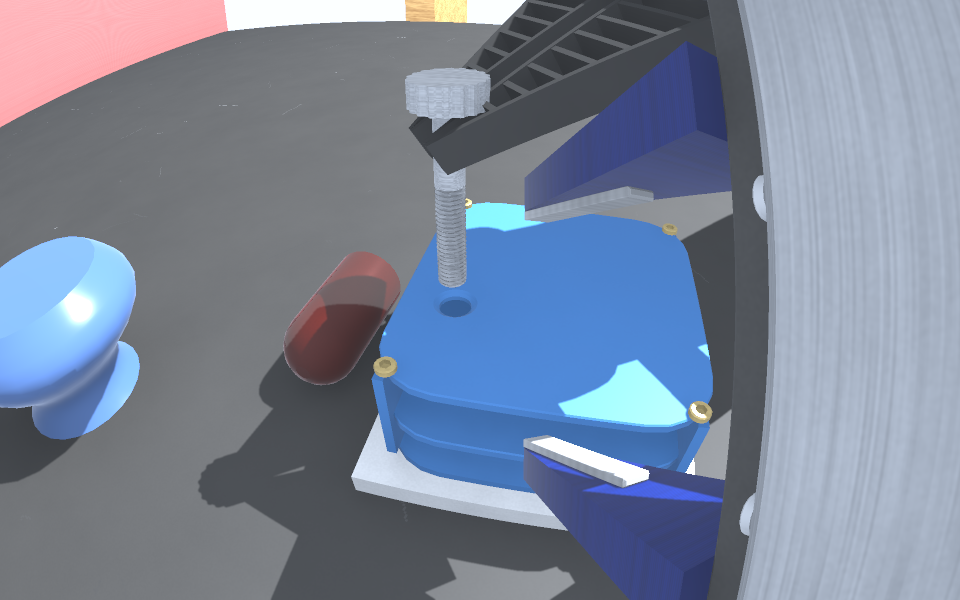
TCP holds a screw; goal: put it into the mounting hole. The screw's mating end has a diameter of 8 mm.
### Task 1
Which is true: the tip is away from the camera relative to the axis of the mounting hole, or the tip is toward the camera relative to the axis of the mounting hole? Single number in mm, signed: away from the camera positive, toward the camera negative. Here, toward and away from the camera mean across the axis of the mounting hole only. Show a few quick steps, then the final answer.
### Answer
Tip at (452, 279), mounting hole at (455, 302)
Gap along the axis ≈ 7.4 mm
Pushed straight in, it lands at (453, 300)
Its miss has a component of 2.4 px away from the camera
Scale that way ≈ 2.18 px/mm
Offset = 2.4 / 2.18 = 1.1 mm
Answer: 1.1
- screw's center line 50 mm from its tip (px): (448, 104)
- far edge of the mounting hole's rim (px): (454, 292)
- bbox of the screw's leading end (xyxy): [438, 271, 466, 288]
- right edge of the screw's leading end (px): (466, 279)
